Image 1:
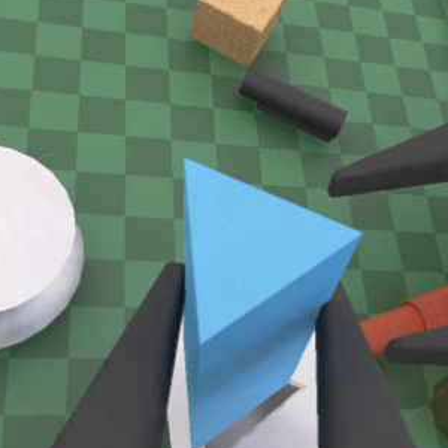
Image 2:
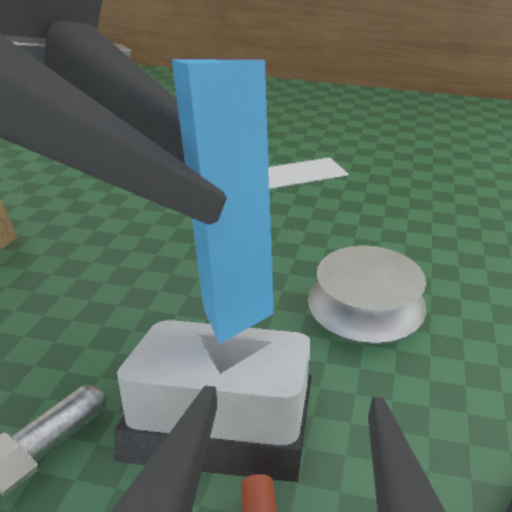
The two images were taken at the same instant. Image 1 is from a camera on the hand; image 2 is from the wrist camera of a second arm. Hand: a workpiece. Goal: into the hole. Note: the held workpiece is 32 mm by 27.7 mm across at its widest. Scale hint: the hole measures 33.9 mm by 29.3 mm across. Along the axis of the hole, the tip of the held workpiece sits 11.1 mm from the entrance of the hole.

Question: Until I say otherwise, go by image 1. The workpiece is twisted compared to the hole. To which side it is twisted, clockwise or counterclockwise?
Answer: Clockwise
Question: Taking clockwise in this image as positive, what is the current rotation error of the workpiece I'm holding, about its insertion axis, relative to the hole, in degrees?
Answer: +3°
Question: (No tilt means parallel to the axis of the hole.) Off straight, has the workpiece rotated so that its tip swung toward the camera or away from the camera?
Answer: Away from the camera
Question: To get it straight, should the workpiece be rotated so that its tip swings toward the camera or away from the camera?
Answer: Toward the camera
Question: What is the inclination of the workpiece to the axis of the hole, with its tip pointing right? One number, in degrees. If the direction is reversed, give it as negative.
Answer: -3
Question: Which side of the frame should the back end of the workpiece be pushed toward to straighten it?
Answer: Left
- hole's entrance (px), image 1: (233, 398)
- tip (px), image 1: (221, 388)
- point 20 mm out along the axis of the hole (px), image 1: (233, 377)
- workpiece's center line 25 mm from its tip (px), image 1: (226, 363)
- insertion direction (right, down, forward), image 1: [-0.05, 0.50, 0.86]
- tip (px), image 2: (232, 321)
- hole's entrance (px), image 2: (231, 347)
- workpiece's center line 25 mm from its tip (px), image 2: (227, 266)
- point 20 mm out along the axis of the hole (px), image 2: (229, 305)
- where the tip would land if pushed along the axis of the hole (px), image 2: (232, 343)
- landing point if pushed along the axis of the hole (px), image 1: (221, 400)
